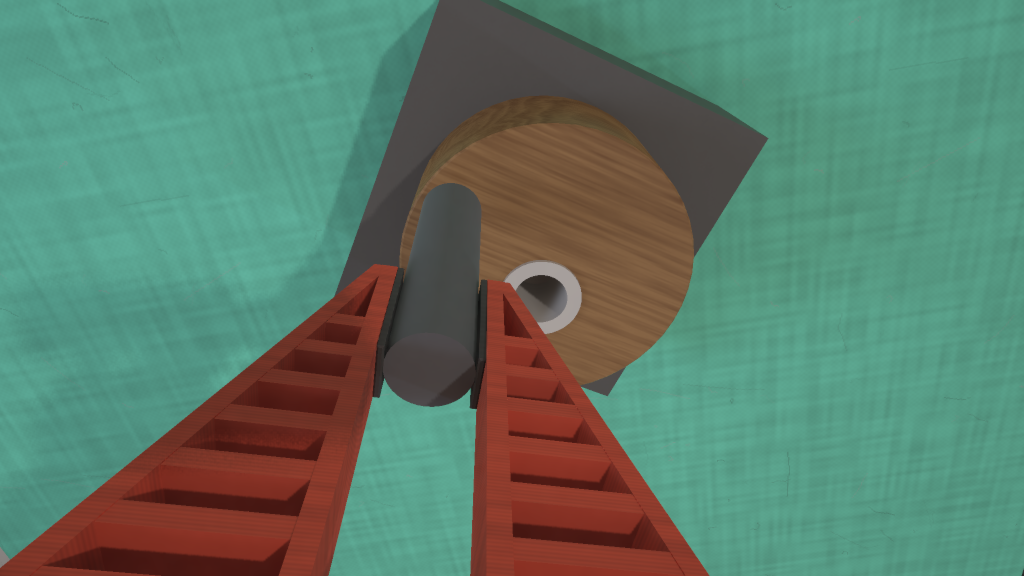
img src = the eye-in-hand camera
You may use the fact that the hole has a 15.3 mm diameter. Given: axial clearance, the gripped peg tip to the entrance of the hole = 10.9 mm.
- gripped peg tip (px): (451, 211)
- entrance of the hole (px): (540, 299)
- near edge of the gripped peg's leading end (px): (450, 183)
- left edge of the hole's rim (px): (513, 299)
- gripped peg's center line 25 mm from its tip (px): (445, 257)
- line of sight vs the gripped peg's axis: 23°
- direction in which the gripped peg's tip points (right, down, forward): [-0.03, -0.50, 0.87]
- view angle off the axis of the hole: 28°
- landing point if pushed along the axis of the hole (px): (454, 196)
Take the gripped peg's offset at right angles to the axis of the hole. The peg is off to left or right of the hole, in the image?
Left
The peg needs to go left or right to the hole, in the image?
Right
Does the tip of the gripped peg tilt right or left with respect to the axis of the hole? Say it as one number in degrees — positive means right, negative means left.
0
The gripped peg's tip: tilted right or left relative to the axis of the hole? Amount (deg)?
0°
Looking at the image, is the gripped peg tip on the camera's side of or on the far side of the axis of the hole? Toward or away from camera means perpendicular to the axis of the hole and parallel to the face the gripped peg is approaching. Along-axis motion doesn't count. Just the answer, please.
camera's side
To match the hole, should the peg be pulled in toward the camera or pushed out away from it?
Pushed out
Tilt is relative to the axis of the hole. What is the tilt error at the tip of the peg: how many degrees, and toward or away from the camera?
3° toward the camera
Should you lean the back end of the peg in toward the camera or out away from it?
toward
